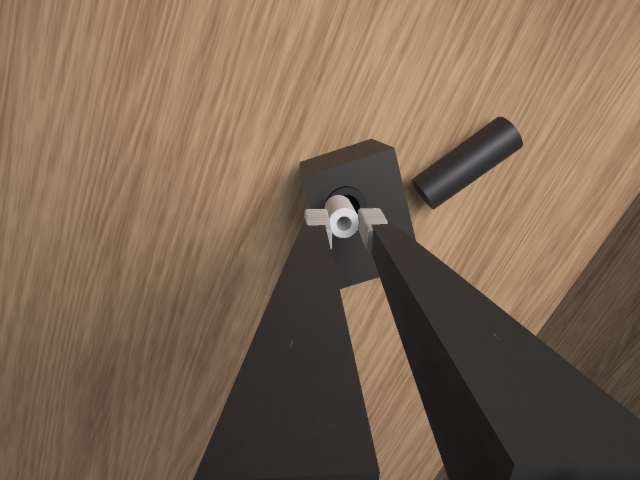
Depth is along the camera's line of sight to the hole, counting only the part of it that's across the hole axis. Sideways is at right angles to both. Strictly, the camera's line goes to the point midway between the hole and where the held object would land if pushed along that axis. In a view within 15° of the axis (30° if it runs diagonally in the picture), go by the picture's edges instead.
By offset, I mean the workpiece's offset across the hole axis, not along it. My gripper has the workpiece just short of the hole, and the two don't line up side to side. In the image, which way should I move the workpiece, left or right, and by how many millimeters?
Right, 4 mm
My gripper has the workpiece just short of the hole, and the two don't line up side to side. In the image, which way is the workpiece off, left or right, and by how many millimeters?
Left, 4 mm
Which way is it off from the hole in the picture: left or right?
Left
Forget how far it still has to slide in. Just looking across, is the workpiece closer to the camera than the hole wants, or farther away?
closer
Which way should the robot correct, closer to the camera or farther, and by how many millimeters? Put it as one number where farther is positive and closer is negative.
+3 mm
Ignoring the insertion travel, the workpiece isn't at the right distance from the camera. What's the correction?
Move it farther from the camera.
